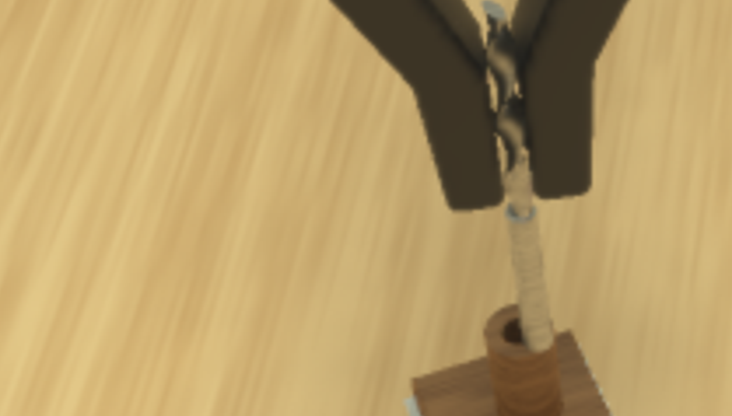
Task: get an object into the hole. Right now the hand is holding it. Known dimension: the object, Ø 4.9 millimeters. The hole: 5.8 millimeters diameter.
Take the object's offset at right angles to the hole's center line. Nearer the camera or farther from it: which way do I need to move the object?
Farther from it.
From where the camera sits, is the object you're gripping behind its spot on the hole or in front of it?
In front
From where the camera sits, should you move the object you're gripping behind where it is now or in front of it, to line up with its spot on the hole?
Behind
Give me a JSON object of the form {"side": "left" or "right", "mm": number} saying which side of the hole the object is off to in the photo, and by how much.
{"side": "right", "mm": 2.9}
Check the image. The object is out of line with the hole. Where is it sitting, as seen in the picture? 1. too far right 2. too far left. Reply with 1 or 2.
1
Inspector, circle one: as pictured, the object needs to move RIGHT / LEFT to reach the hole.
Left
